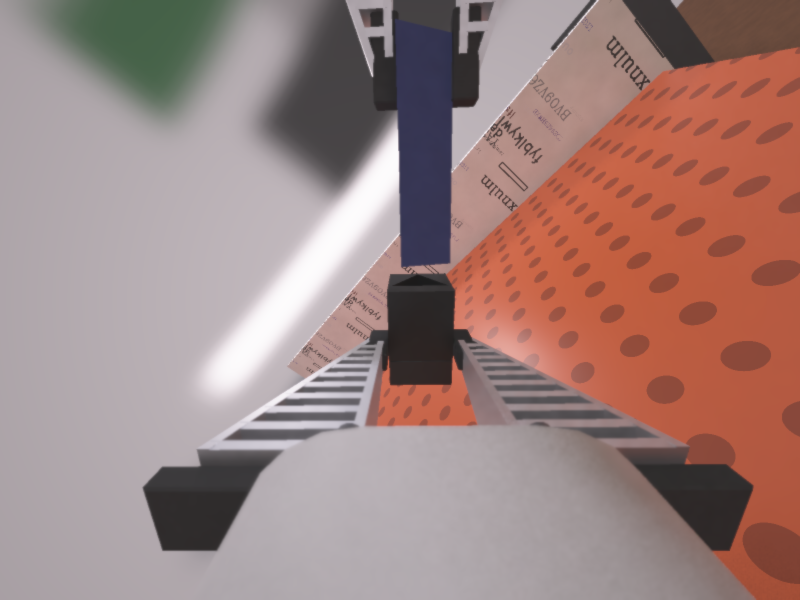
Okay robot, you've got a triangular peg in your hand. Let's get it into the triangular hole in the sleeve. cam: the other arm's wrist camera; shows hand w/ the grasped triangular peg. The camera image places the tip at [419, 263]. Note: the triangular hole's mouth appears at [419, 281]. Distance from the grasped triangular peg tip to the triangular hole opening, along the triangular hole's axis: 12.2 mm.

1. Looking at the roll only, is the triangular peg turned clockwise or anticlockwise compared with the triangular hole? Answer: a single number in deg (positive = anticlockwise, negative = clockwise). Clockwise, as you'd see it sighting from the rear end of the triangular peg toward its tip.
23
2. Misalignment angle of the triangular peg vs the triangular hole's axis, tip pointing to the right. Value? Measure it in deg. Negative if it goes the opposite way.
1
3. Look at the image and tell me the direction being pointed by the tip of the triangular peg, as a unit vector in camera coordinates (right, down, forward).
[0.02, 0.97, 0.23]
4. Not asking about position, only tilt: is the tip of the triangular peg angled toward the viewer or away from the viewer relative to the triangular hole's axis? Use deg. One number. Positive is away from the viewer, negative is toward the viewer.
-5
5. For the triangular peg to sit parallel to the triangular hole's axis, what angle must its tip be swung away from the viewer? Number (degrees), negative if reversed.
5
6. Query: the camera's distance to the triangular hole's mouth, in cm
14.2 cm
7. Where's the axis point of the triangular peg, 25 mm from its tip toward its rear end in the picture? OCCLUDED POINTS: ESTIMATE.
[418, 197]
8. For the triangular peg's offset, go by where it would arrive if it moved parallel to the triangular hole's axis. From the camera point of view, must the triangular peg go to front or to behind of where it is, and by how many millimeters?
To behind, 19.1 mm
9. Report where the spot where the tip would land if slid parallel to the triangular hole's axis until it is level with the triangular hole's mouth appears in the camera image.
[419, 293]
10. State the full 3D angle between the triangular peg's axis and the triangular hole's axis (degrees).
5
